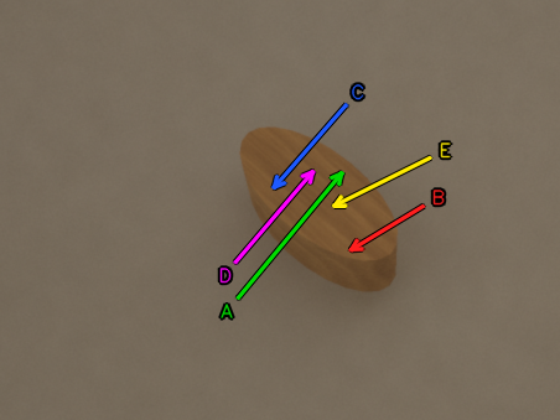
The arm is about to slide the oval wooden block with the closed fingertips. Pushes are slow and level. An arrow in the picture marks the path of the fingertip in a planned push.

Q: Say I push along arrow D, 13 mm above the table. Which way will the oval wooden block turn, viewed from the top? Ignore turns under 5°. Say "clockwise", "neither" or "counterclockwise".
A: clockwise
